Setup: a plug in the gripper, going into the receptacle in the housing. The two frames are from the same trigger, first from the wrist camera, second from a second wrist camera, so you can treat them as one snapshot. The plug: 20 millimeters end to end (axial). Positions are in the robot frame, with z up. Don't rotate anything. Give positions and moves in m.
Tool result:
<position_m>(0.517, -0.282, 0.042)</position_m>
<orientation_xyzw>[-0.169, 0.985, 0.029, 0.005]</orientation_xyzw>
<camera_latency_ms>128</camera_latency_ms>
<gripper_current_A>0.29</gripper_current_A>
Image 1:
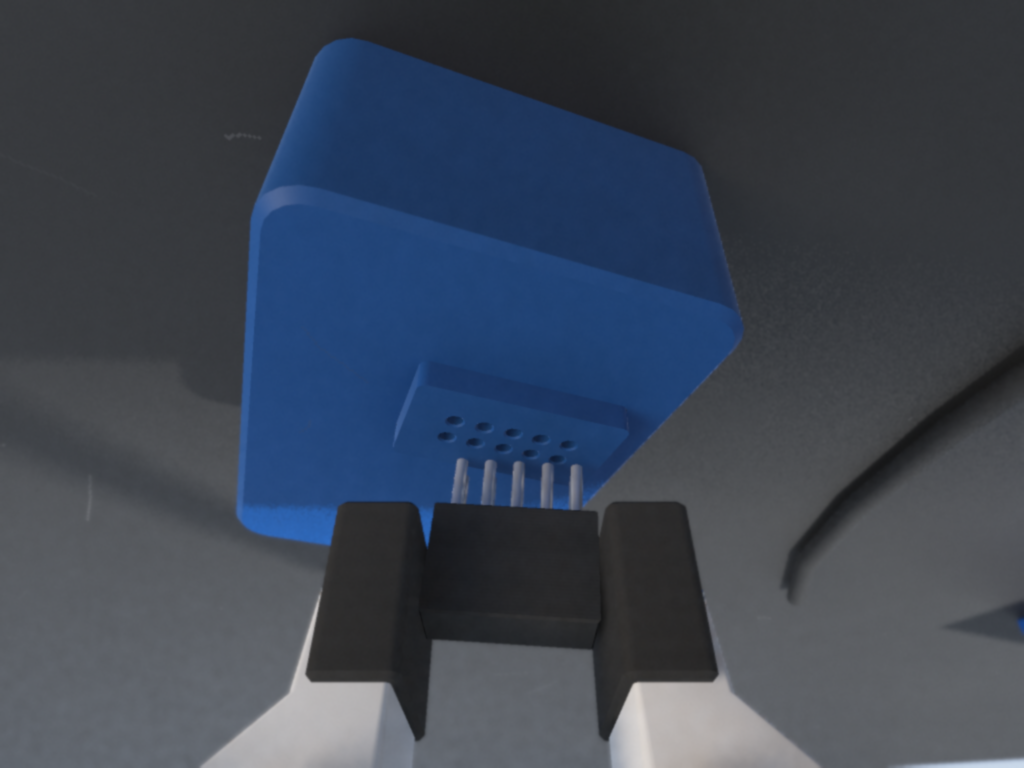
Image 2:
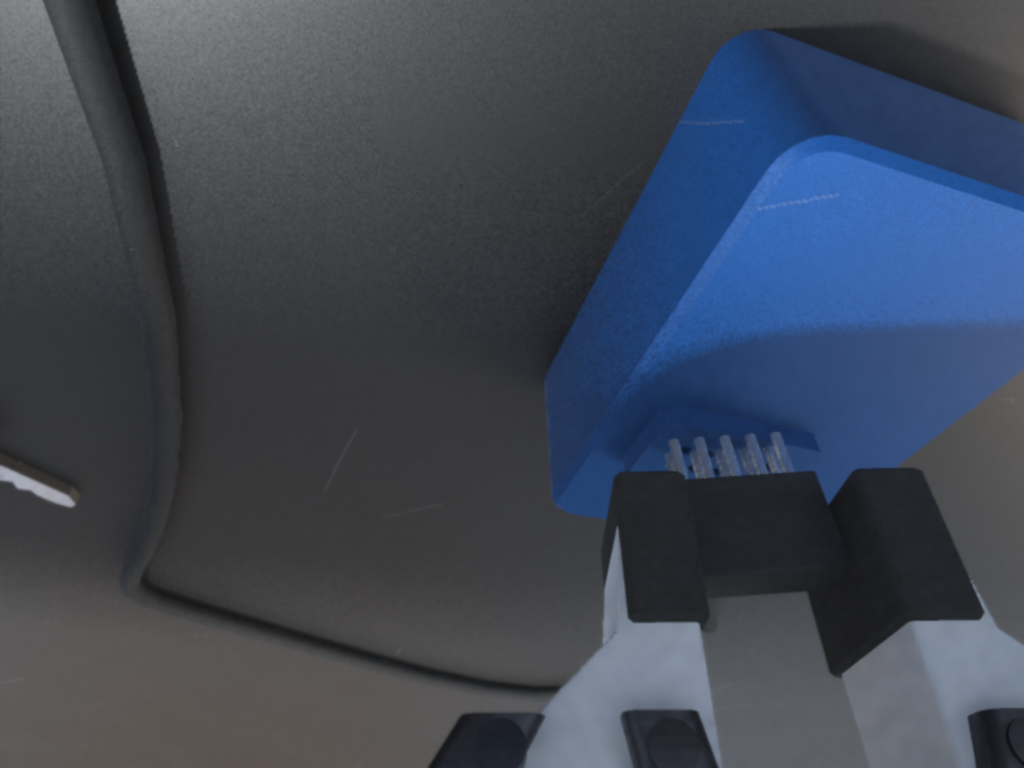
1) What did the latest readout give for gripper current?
0.29 A
